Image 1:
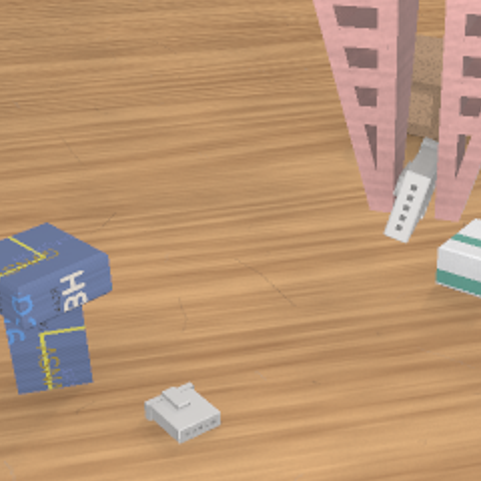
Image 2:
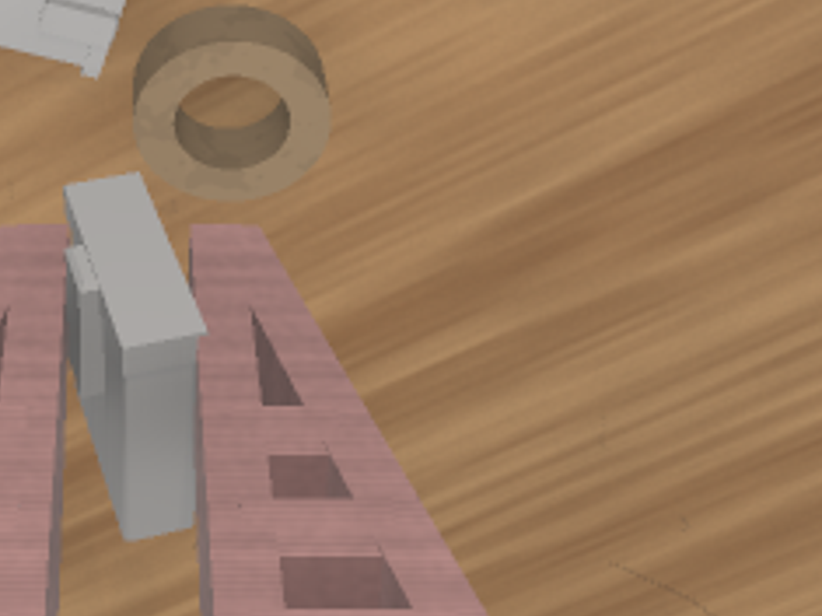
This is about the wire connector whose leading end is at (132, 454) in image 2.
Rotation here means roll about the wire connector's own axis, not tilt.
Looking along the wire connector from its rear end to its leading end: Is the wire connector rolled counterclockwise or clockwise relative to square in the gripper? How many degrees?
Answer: 15 deg counterclockwise
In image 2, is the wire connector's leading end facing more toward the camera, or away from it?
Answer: away
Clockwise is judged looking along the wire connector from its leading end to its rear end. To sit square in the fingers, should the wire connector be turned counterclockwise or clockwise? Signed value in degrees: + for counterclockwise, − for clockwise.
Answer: 15
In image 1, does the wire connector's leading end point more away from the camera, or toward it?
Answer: toward
